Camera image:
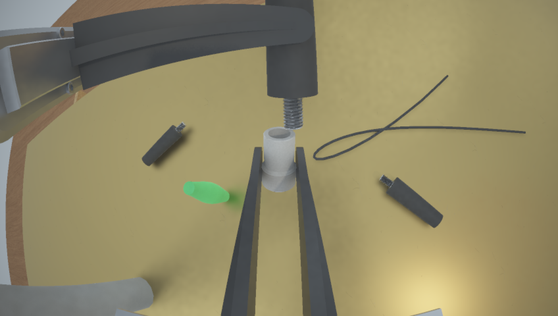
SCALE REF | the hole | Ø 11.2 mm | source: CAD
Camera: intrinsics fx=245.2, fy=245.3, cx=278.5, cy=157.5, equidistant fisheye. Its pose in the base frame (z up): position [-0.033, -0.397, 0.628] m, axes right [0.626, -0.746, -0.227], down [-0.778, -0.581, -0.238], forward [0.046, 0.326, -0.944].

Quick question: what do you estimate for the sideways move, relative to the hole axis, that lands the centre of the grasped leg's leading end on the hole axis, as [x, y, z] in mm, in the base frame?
[-5.1, 4.2, 2.8]
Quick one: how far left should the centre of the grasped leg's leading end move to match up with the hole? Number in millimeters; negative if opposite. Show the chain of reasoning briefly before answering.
Tip at [293, 127], hole at [279, 133]
Gap along the axis ≈ 2.7 mm
Pushed straight in, it lands at [293, 131]
Its miss has a component of 13.8 px right
Scale that way ≈ 2.01 px/mm
Offset = 13.8 / 2.01 = 6.9 mm
So: +6.9
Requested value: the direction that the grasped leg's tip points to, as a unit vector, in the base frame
[-0.66, -0.42, -0.62]
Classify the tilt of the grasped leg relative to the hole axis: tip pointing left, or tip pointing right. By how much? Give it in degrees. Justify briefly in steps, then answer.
Tip at [293, 127]
50 mm back along its center line: [290, 24]
If it were straight, that would be at [296, 23]
The difference has a component of 6.4 px left
At about 2.27 px/mm, that's 6.4 / 2.27 = 2.8 mm
Its tail end leans asin(2.8 / 50) = 3° that way, so its tip points right
So: right, 3 degrees
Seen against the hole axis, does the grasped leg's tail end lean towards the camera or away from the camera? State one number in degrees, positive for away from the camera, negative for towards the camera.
+8
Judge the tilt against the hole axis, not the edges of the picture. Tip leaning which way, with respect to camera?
Toward the camera.
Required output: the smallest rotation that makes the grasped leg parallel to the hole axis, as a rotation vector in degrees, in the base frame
[6, -4, -4]
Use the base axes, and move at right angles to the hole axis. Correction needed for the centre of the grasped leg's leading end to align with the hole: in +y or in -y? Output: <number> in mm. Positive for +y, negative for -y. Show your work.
Move right ≈ -6.9 mm, along [0.60, -0.77, -0.21]
Move away from the camera ≈ -2.0 mm, along [0.48, 0.56, -0.67]
y: -6.9 × -0.77 + -2.0 × 0.56 = 4.2 mm
So: +4.2
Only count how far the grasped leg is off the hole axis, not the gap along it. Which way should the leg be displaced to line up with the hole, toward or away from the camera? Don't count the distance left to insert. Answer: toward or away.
toward
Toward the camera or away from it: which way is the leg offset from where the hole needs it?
Away
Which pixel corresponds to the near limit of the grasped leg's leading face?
[293, 130]
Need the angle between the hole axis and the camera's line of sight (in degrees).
63 degrees
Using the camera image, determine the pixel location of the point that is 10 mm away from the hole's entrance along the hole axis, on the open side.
[279, 114]
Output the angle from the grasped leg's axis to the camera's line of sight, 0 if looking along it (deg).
72 degrees
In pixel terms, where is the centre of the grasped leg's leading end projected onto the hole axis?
[279, 128]
